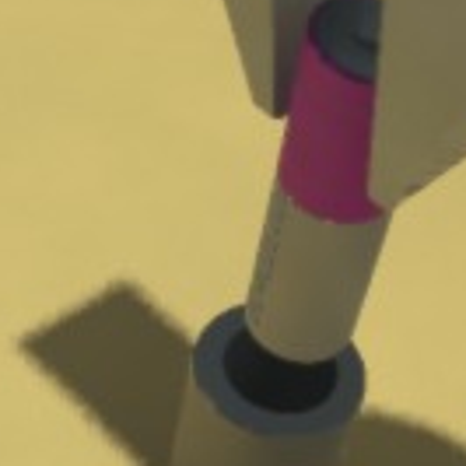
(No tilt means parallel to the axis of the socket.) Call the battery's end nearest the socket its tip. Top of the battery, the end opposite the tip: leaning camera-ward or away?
Camera-ward

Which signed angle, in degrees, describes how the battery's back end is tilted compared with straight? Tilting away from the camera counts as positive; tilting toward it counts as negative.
-4.9°

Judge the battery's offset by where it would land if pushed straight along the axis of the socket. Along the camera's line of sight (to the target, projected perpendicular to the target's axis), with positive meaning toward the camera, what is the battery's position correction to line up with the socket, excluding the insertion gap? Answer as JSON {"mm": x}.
{"mm": 3.5}
